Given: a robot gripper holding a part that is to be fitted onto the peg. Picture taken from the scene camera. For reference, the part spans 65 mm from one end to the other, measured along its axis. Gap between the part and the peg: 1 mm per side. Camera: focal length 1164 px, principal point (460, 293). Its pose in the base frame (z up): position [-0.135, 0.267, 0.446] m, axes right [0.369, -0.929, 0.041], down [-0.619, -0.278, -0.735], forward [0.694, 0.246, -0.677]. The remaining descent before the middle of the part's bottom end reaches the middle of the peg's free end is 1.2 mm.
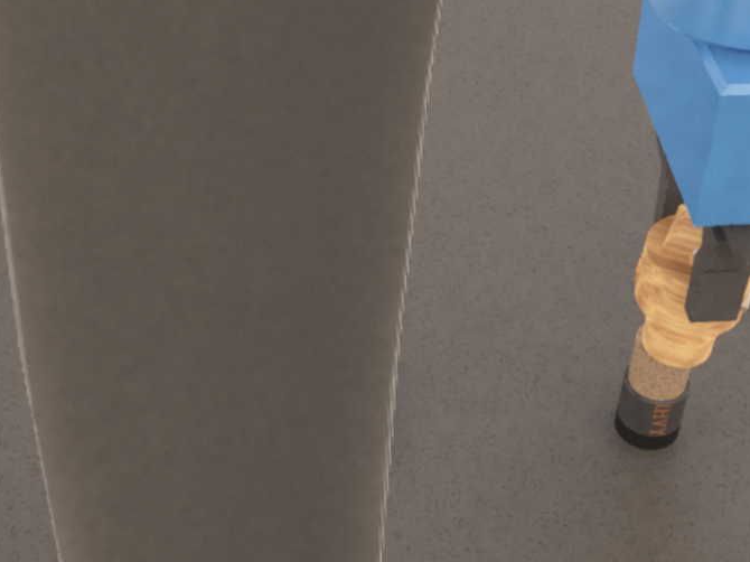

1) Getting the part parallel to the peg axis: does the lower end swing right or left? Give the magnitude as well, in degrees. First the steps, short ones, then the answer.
Lower end at (676, 342)
10 mm back along its center line: (680, 325)
If it were straight, that would be at (680, 325)
The difference has a component of 0.7 px right
At about 2.42 px/mm, that's 0.7 / 2.42 = 0.3 mm
Its back end leans asin(0.3 / 10) = 2° that way, so its lower end points left
Final answer: right, 2°
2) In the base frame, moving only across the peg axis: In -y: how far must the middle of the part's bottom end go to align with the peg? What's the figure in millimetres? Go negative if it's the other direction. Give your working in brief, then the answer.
Move right ≈ -4.5 mm, along [0.09, -1.00, 0.00]
Move away from the camera ≈ 0.8 mm, along [1.00, 0.09, 0.00]
y: -4.5 × -1.0 + 0.8 × 0.09 = 4.6 mm
Final answer: -4.6
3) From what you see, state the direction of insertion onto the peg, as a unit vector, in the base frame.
[0.00, 0.00, -1.00]
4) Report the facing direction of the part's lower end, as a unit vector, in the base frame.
[0.02, 0.03, -1.00]
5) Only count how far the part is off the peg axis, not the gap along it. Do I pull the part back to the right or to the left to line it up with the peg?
left
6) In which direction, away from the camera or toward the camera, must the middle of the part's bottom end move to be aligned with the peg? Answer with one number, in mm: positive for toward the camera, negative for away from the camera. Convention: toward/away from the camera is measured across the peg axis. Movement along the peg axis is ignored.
-0.8
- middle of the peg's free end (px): (665, 340)
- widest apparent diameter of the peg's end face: 60 px
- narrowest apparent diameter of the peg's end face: 41 px
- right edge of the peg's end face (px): (695, 347)
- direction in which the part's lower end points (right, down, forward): [-0.06, 0.71, 0.70]
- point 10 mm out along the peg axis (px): (669, 323)
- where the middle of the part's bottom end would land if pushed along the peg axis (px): (675, 344)
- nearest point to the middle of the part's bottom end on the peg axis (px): (666, 338)
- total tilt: 2°
